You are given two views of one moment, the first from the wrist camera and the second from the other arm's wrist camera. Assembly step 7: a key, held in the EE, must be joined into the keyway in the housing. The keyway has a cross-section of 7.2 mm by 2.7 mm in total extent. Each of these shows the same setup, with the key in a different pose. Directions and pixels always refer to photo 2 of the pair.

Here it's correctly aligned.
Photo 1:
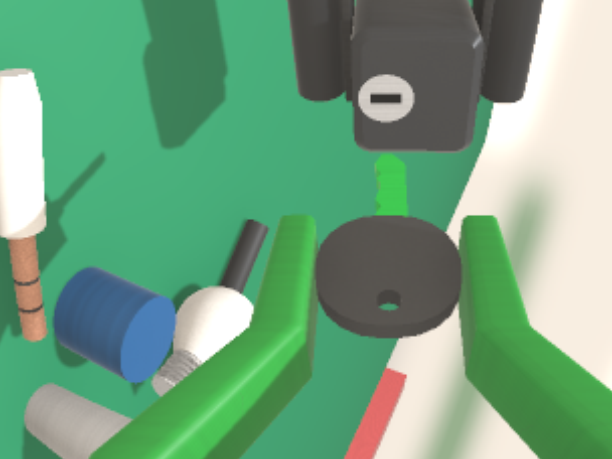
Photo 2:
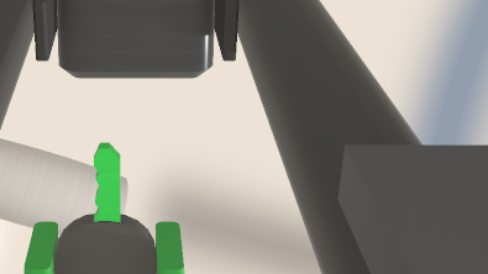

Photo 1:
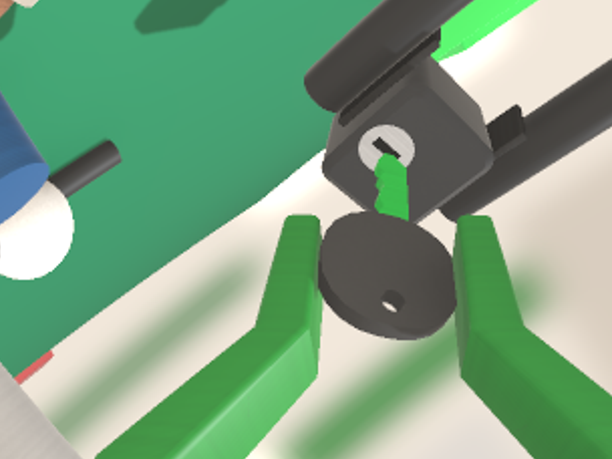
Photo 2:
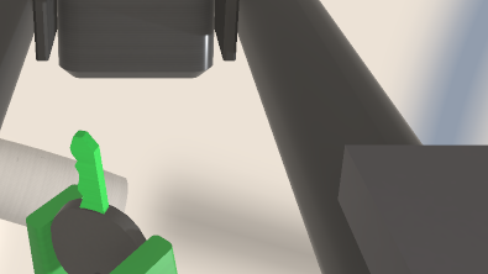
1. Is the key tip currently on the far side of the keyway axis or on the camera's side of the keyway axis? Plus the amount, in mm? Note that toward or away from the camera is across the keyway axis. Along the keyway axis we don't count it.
5 mm to the camera's side
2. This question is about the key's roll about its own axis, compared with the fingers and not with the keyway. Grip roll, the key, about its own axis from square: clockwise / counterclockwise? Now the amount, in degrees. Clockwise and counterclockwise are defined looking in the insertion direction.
19° clockwise
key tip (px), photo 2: (80,133)

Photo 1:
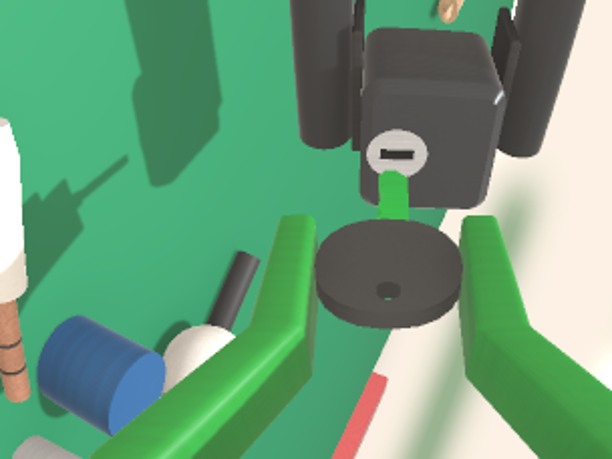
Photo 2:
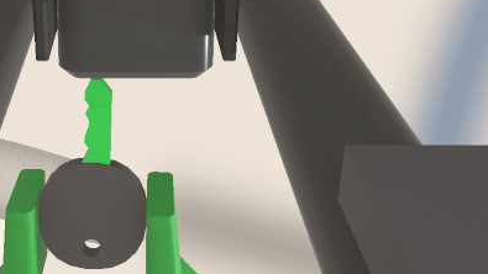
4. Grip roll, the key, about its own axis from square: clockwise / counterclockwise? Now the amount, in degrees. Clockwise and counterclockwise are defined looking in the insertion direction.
0°
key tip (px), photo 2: (96,78)

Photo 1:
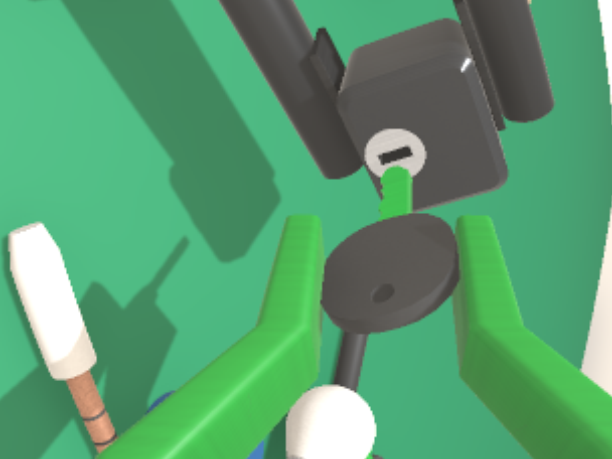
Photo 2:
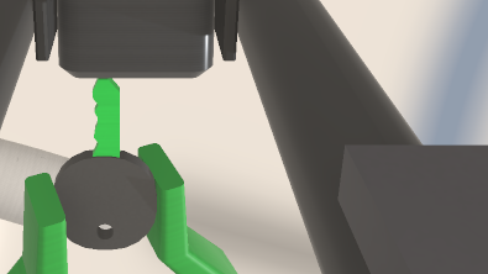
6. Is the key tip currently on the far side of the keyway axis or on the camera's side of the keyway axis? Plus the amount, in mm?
0 mm
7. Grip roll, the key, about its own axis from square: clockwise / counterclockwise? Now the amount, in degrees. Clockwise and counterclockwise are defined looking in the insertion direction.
22° counterclockwise
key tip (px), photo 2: (103,76)

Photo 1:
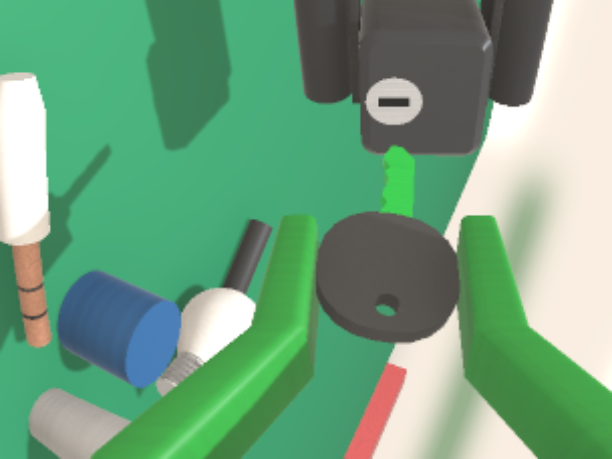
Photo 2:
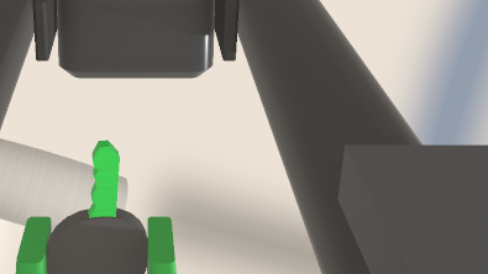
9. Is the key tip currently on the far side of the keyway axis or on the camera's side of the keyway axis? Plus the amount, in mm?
2 mm to the camera's side
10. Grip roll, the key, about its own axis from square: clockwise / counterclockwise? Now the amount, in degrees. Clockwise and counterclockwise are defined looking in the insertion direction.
9° clockwise
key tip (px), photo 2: (104,143)

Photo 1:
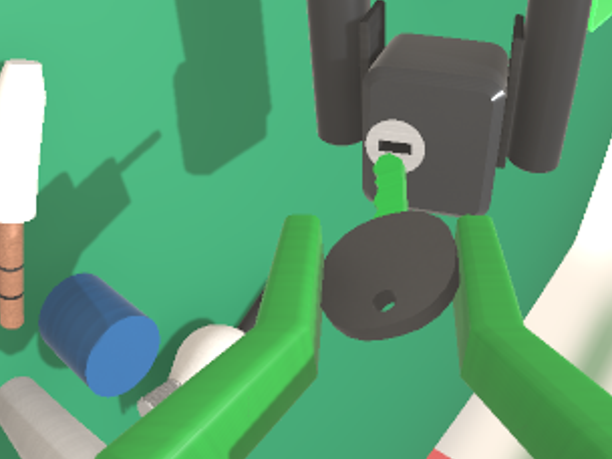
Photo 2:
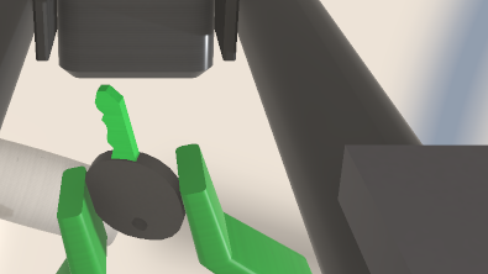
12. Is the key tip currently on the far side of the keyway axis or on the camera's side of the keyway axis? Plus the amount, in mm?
2 mm to the camera's side
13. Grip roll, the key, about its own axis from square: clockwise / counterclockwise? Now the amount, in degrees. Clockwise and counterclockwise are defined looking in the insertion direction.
22° counterclockwise
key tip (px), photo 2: (103,87)
